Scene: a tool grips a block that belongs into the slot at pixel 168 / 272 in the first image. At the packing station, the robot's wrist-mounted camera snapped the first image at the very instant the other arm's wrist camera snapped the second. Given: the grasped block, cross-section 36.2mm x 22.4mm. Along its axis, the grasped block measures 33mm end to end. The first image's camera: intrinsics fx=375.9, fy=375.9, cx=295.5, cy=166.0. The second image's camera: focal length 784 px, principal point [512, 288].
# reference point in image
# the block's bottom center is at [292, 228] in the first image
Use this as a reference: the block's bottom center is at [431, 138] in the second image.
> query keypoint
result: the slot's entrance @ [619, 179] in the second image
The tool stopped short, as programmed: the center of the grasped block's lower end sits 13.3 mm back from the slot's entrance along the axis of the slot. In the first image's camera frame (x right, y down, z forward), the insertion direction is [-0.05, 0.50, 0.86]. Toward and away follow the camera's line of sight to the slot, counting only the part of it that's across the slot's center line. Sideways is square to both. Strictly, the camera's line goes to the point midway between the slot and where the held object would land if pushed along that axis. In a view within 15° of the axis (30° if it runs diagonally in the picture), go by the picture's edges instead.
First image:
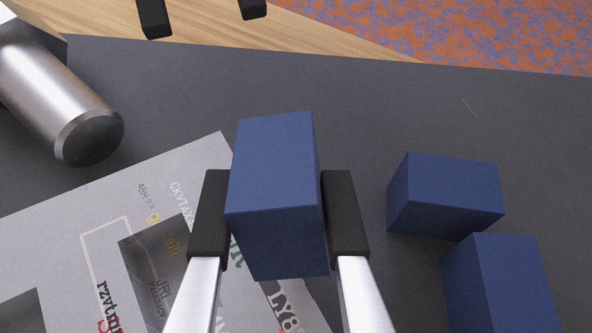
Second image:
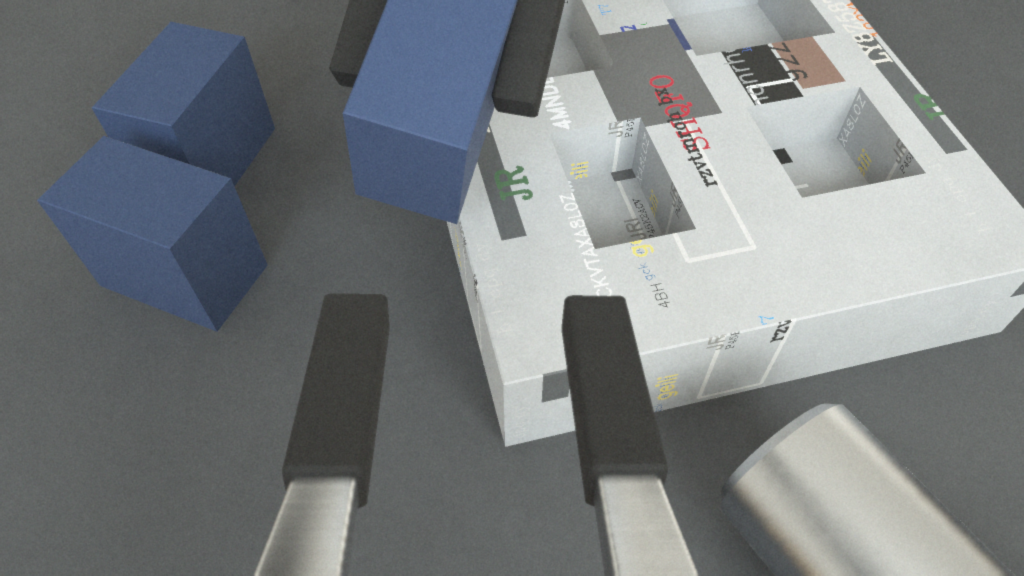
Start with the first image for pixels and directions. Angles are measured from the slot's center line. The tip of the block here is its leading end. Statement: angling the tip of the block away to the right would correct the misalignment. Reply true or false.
false
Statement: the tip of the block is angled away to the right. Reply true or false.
true
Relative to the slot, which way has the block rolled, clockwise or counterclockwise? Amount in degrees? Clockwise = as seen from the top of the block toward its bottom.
Clockwise, 27.9°
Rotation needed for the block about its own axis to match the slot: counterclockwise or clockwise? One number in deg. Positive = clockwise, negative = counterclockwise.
-27.9
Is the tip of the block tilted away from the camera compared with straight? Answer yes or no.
no
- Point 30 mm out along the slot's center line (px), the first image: [141, 244]
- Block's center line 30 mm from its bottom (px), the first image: [275, 164]
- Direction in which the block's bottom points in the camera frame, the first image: [0.15, 0.69, 0.70]
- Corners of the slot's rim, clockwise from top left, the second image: [549, 133], [640, 117], [696, 229], [594, 249]
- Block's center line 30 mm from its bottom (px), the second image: [434, 58]
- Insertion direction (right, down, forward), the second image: [0.01, 0.58, 0.81]
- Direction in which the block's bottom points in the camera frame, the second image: [-0.12, 0.32, 0.94]
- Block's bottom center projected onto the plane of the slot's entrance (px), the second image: [436, 180]
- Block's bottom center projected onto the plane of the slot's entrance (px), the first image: [290, 241]
